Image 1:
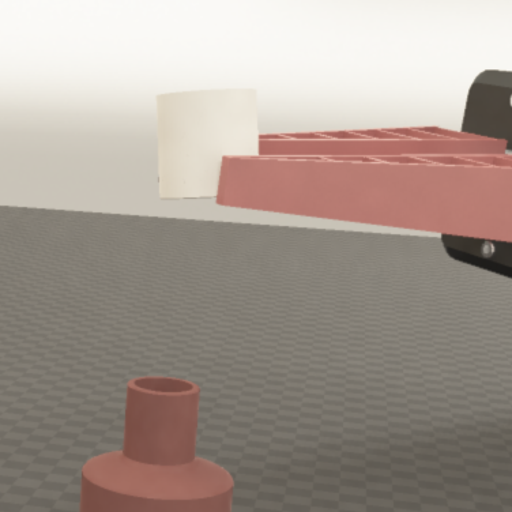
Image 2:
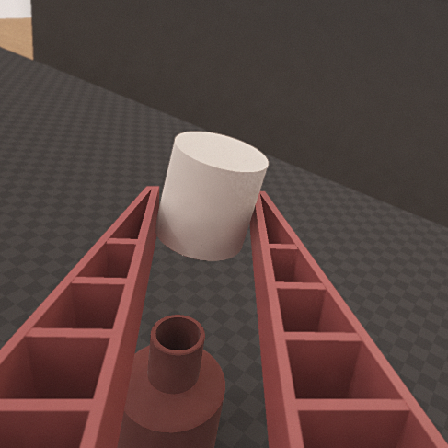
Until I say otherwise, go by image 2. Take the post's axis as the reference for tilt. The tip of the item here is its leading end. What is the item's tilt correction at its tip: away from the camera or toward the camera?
The tip needs 3.2° away from the camera.
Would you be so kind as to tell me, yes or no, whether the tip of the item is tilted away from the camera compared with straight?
No
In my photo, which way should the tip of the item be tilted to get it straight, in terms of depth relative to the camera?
Away from the camera
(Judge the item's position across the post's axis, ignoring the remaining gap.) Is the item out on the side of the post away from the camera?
No
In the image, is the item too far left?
No
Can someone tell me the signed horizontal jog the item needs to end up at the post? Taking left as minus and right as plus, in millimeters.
-2.5 mm
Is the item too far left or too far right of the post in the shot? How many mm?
Right, 2.5 mm
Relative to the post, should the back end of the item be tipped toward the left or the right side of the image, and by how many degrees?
Toward the left side, 6.9 degrees
